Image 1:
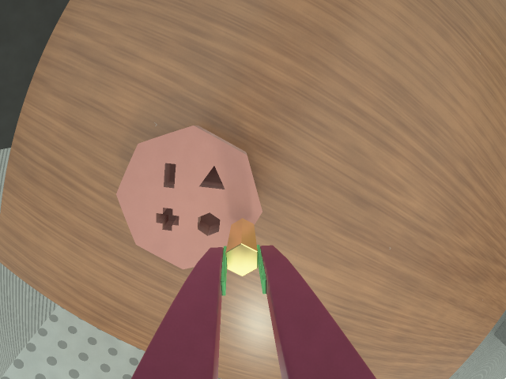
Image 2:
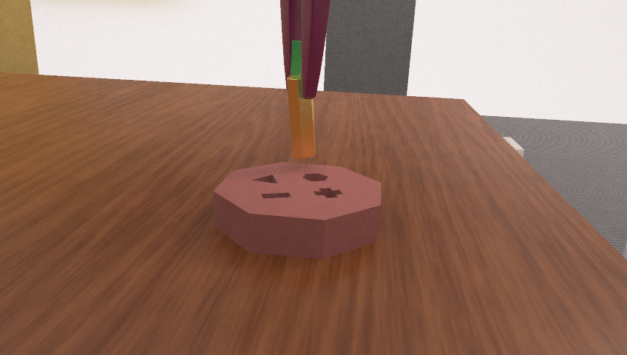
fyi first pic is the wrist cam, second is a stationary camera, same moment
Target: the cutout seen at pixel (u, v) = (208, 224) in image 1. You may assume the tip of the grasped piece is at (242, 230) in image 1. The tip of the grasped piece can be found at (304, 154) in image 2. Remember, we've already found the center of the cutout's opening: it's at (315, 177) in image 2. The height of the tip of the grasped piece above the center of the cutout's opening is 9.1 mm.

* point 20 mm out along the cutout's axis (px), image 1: (205, 234)
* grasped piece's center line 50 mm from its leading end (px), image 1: (242, 255)
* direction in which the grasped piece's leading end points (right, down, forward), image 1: [-0.03, -0.12, 0.99]
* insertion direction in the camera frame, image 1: [-0.06, -0.23, 0.97]
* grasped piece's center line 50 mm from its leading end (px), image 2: (300, 87)
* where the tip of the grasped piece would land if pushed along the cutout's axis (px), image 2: (303, 166)
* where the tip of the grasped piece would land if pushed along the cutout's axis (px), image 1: (242, 226)
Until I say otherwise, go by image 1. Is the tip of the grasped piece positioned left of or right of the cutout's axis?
right
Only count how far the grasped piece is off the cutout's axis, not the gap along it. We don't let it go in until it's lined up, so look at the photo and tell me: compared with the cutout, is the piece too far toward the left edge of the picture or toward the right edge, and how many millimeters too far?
Toward the right edge, 25.6 mm
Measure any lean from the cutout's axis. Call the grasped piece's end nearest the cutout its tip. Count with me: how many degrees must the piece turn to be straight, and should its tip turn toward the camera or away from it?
6 degrees, toward the camera.
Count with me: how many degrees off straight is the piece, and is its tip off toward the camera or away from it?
6 degrees, away from the camera.
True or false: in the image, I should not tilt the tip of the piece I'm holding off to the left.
False
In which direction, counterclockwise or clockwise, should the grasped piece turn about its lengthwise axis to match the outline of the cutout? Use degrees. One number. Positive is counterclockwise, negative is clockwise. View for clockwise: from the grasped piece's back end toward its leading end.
-9
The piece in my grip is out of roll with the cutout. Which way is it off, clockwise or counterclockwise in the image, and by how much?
Counterclockwise, by 9°.
